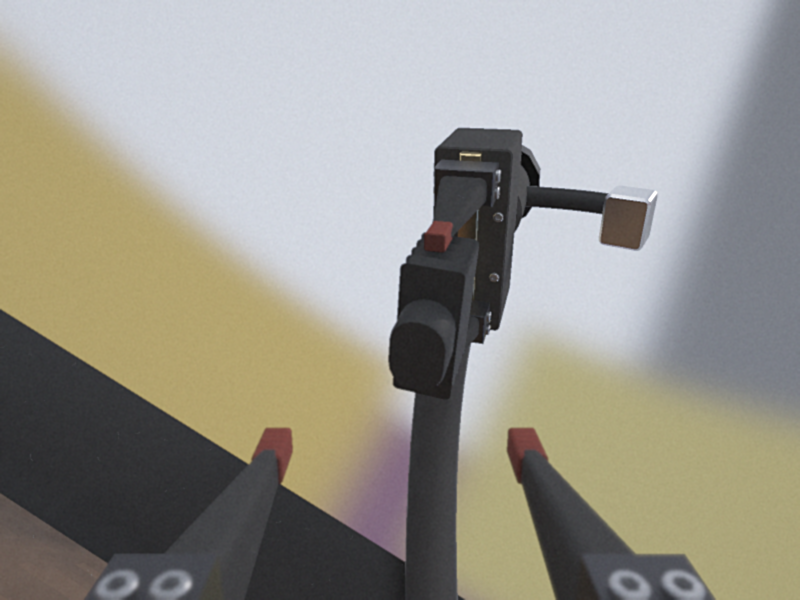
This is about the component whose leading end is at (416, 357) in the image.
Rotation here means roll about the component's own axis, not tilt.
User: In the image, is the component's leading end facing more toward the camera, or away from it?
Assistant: toward
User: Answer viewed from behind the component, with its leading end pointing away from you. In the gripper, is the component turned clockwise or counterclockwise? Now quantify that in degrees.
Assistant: 5° counterclockwise
